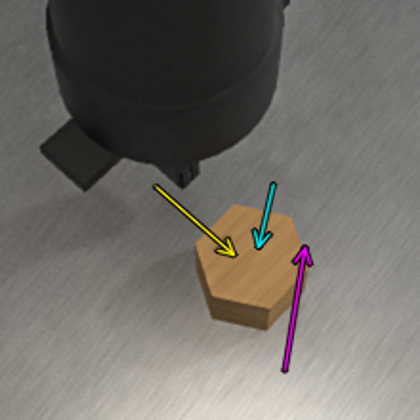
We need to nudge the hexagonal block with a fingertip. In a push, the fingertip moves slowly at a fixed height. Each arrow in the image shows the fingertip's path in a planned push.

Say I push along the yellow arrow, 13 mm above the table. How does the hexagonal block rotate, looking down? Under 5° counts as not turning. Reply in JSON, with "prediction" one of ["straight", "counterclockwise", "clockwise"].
{"prediction": "straight"}
